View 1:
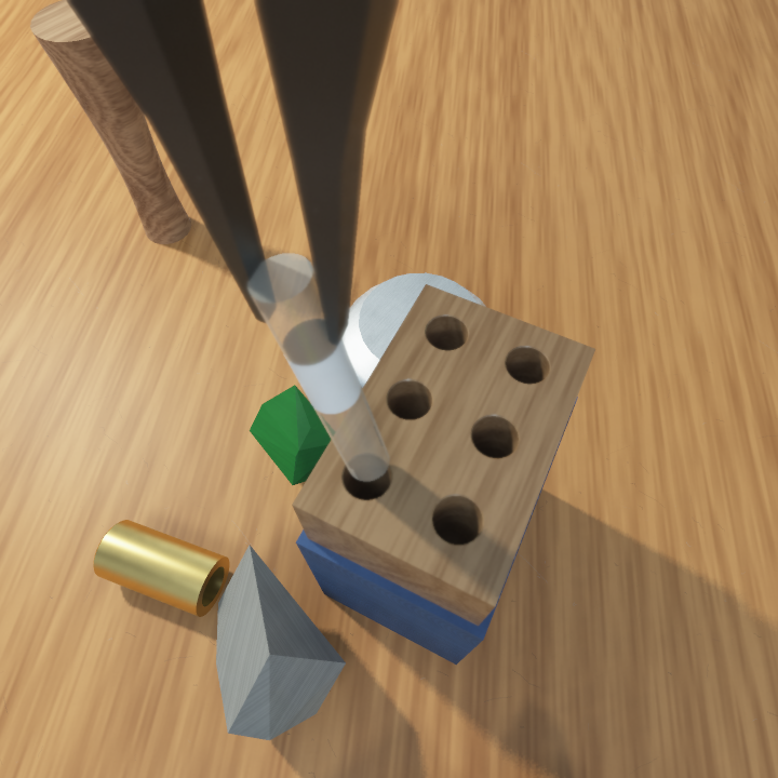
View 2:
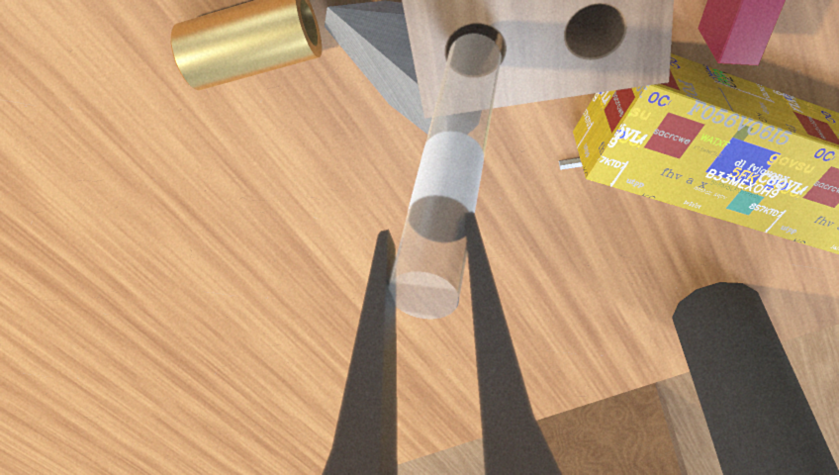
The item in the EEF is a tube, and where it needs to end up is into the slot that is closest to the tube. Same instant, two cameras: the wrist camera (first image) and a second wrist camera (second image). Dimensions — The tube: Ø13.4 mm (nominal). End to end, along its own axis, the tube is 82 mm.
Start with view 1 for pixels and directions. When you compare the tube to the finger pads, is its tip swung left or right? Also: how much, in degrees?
right, 11 degrees

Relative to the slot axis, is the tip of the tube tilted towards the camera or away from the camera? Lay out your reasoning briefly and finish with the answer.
Tip at [369, 463]
50 mm back along its center line: [325, 371]
If it were straight, that would be at [361, 381]
The difference has a component of 15.8 px away from the camera
At about 3.55 px/mm, that's 15.8 / 3.55 = 4.5 mm
Its tail end leans asin(4.5 / 50) = 5° that way, so its tip points towards the camera
=> towards

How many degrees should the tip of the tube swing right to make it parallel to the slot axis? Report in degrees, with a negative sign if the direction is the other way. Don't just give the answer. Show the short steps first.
Tip at [369, 463]
50 mm back along its center line: [325, 371]
If it were straight, that would be at [361, 381]
The difference has a component of 35.3 px left
At about 4.18 px/mm, that's 35.3 / 4.18 = 8.4 mm
Its tail end leans asin(8.4 / 50) = 10° that way, so its tip points right
=> -10

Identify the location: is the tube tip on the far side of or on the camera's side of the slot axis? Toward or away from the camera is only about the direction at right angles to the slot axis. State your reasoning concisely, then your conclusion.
View 1: tip at [369, 463], slot at [367, 476]
View 2: tip at [475, 54], slot at [475, 50]
Let g be the gap along the axis, d the offset away from view 1's camera, and s the offset to the right in view 1
s ≈ 1.1 mm
In view 1 it looks 4.0 mm out along the axis: 0.37 g + 0.93 d - 0.01 s = 4.0
In view 2 it looks 1.0 mm out along the axis: 0.5 g - 0.73 d - 0.47 s = 1.0
Solving: g = 5.9 mm, d = 2.0 mm
=> far side

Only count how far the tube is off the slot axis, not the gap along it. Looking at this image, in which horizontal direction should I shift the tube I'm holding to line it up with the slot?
To the left.

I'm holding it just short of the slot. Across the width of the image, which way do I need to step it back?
To the left.
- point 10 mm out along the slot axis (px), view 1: [365, 464]
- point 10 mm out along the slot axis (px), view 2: [478, 70]
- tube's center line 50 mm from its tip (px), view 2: [448, 182]
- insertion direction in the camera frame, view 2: [-0.01, -0.68, 0.73]
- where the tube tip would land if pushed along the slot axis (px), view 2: [473, 43]
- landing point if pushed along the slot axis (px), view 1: [370, 470]
